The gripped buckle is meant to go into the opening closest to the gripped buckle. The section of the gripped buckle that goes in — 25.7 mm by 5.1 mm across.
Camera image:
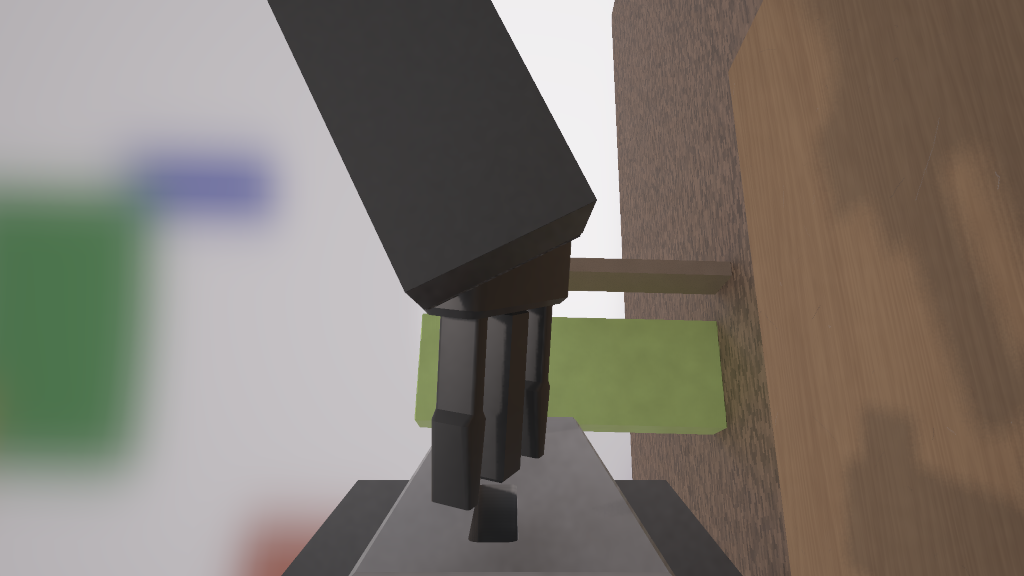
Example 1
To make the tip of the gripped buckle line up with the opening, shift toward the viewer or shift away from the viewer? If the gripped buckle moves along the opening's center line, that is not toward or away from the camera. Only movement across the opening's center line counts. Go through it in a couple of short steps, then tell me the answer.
Leading end at (493, 475), opening at (495, 508)
Gap along the axis ≈ 5.8 mm
Pushed straight in, it lands at (493, 520)
Its miss has a component of 11.8 px toward the viewer
Scale that way ≈ 2.26 px/mm
Offset = 11.8 / 2.26 = 5.2 mm
=> away
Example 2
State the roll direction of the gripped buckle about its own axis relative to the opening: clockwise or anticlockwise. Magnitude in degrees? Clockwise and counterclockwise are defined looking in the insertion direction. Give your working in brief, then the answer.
Across its leading end, its midline runs from (476, 471) to (511, 478)
Matched to the opening, that would run from (474, 473) to (513, 476)
So it's rolled about 24° clockwise
=> clockwise, 24°
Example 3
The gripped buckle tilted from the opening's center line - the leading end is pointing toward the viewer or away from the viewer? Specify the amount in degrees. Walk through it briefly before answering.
If it were straight, the gripped buckle would be seen about 77° from end-on
It's seen about 70° from end-on
Its tail end leans 77 - 70 = 7° toward the viewer, so its leading end points away from the viewer
=> away, 7°
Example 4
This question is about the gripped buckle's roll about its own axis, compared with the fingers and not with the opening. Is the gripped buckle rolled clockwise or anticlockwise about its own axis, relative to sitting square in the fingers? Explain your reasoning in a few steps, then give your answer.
Across its leading end, its midline runs from (476, 471) to (511, 478)
Square in the fingers, that would run from (474, 473) to (513, 476)
So it's rolled about 23° clockwise
=> clockwise
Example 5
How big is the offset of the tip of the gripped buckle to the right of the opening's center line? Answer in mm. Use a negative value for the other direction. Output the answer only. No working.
-0.3
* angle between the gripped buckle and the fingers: 32°
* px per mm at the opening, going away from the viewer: 2.1
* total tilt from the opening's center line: 8°
